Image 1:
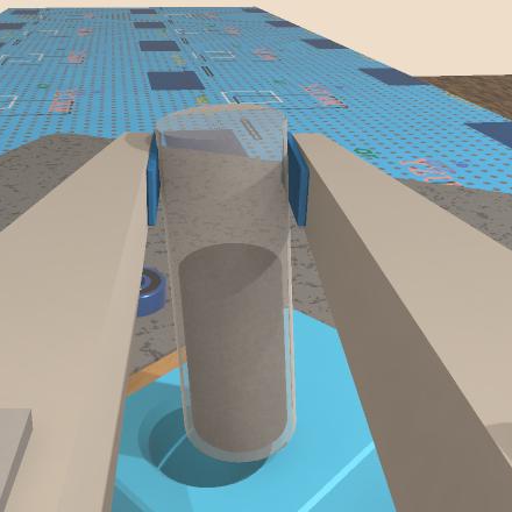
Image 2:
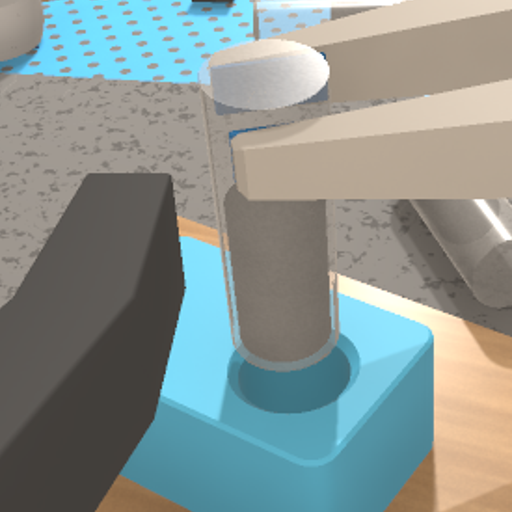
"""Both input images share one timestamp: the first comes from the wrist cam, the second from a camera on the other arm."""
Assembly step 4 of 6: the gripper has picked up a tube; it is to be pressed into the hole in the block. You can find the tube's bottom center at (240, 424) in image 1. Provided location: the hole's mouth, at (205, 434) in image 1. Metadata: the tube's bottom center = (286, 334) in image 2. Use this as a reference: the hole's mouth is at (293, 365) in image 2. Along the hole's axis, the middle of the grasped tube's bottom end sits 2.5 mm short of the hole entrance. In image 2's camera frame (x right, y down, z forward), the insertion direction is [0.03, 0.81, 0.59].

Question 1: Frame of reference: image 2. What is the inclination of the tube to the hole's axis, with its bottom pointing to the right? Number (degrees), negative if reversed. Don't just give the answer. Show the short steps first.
Bottom at (286, 334)
50 mm back along its center line: (269, 137)
If it were straight, that would be at (264, 125)
The difference has a component of 3.6 px to the right
At about 5.6 px/mm, that's 3.6 / 5.6 = 0.6 mm
Its rear end leans asin(0.6 / 50) = 1° that way, so its bottom points to the left
Final answer: -1
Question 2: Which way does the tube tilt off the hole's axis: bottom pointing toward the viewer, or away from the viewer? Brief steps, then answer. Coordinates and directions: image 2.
If it were straight, the tube would be seen about 49° from end-on
It's seen about 45° from end-on
Its rear end leans 49 - 45 = 4° toward the viewer, so its bottom points away from the viewer
Final answer: away
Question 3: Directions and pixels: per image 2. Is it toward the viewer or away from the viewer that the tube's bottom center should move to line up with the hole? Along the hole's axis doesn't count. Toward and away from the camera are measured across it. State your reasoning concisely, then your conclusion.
Image 2: bottom at (286, 334), hole at (293, 365)
Image 1: bottom at (240, 424), hole at (205, 434)
Let g be the gap along the axis, d the offset away from image 2's camera, and s the offset to the right in image 2
s ≈ -0.9 mm
In image 2 it looks 6.6 mm out along the axis: 0.74 g + 0.67 d = 6.6
In image 1 it looks 7.0 mm across the axis (right is positive): 1.0 d - 0.09 s = 7.0
Solving: g = 2.7 mm, d = 6.9 mm
Final answer: toward
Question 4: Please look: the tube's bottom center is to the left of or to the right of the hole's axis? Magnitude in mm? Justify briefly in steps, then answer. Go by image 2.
Bottom at (286, 334), hole at (293, 365)
Gap along the axis ≈ 2.5 mm
Pushed straight in, it lands at (287, 343)
Its miss has a component of 4.5 px to the left
Scale that way ≈ 4.88 px/mm
Offset = 4.5 / 4.88 = 0.9 mm
Final answer: left, 0.9 mm
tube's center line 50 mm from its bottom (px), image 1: (225, 193)
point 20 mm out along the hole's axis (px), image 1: (206, 350)
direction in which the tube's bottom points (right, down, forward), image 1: [0.08, 0.94, 0.32]
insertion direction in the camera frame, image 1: [-0.01, 0.95, 0.32]
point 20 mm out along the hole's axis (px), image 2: (286, 289)
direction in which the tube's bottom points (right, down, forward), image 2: [0.00, 0.76, 0.65]
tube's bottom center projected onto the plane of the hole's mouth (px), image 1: (239, 434)
